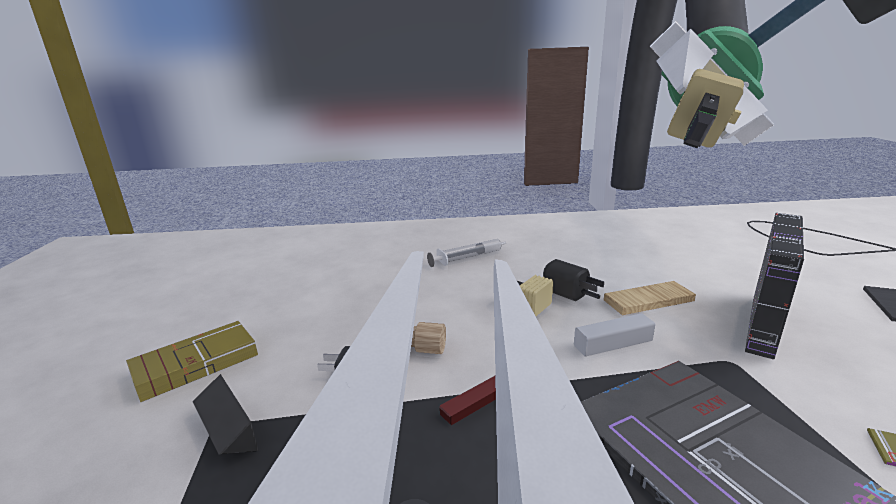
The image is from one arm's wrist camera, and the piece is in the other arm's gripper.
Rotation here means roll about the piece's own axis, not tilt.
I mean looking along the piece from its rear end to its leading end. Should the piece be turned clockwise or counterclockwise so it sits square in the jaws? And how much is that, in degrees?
Counterclockwise, 27 degrees

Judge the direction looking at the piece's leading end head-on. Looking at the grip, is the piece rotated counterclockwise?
Yes
